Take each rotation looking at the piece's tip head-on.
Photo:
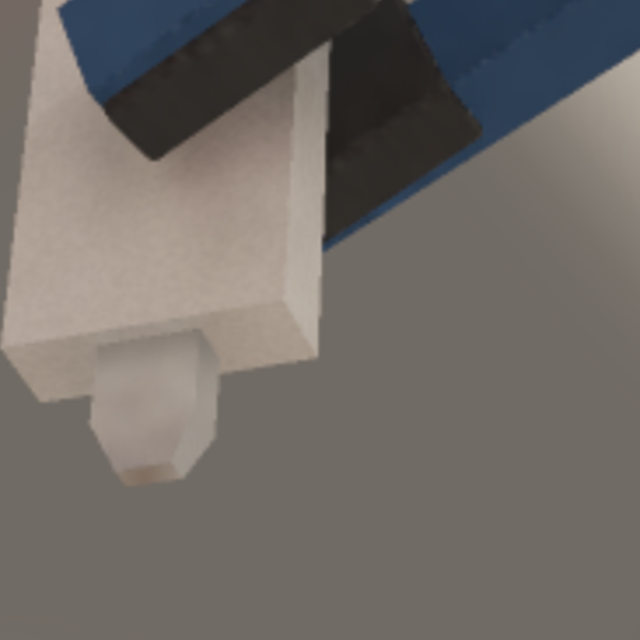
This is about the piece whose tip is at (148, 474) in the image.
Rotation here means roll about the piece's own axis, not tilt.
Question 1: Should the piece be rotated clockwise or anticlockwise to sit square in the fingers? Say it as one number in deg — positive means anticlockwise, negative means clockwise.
12
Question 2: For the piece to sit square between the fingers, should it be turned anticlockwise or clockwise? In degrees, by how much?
12° anticlockwise
